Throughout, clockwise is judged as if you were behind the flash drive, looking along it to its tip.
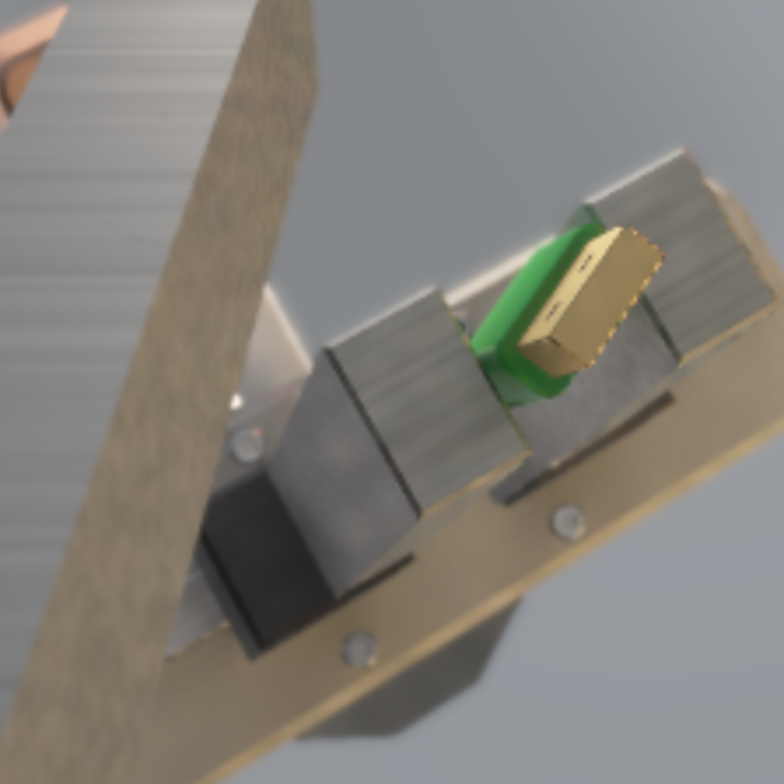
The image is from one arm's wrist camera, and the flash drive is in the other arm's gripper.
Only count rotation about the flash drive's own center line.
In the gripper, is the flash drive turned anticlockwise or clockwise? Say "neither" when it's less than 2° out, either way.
clockwise
